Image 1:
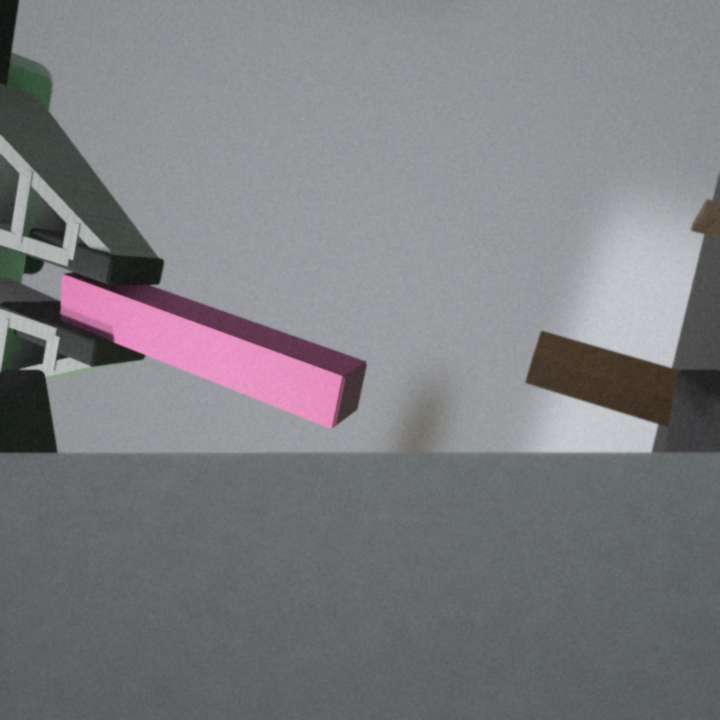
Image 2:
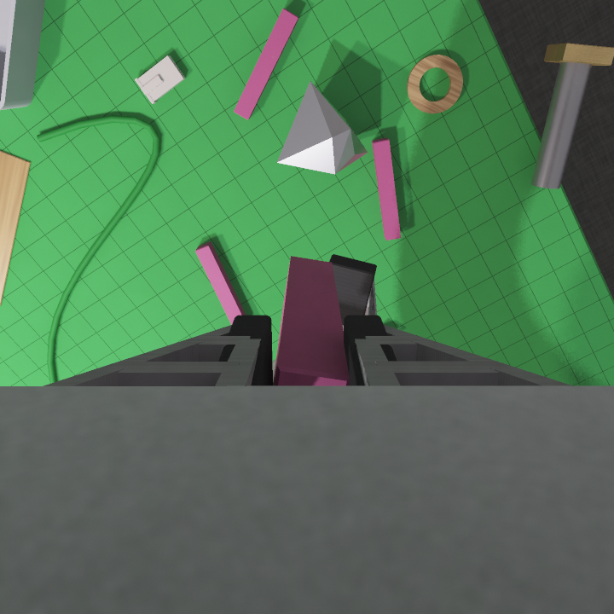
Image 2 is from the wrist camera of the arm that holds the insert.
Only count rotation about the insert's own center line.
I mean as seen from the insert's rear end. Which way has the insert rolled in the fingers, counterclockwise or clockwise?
Clockwise
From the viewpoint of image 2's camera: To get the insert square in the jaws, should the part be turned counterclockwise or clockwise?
Counterclockwise
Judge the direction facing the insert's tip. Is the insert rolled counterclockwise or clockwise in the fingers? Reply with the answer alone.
Counterclockwise
